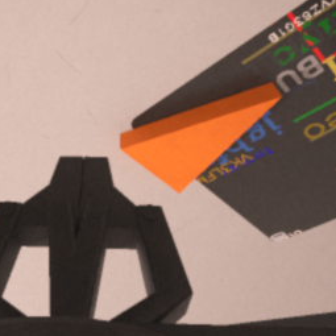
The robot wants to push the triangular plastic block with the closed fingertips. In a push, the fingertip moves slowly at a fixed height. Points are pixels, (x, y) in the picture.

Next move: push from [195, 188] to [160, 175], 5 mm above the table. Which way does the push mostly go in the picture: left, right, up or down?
left

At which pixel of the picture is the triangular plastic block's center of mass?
[187, 142]

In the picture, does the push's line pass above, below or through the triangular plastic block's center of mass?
Below it

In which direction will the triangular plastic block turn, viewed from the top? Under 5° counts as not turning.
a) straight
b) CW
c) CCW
b
